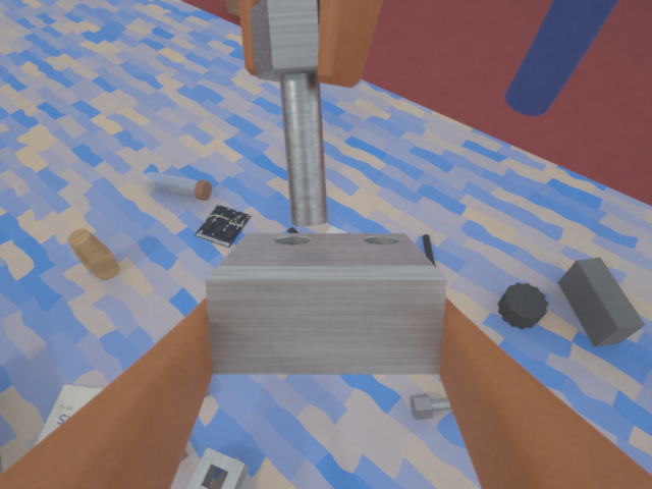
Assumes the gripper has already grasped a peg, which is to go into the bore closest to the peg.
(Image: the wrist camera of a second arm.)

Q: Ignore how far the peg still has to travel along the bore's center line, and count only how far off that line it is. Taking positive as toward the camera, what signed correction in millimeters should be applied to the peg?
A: -6 mm

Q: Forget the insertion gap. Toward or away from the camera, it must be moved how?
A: Away from the camera

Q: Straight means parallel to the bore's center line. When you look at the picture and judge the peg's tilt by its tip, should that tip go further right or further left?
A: The tip should go further left.

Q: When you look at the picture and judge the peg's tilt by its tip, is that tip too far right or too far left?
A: The tip is too far right.

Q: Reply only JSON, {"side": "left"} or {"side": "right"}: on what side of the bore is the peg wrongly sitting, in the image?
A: {"side": "right"}

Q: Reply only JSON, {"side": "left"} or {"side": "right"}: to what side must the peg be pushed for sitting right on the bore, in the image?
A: {"side": "left"}
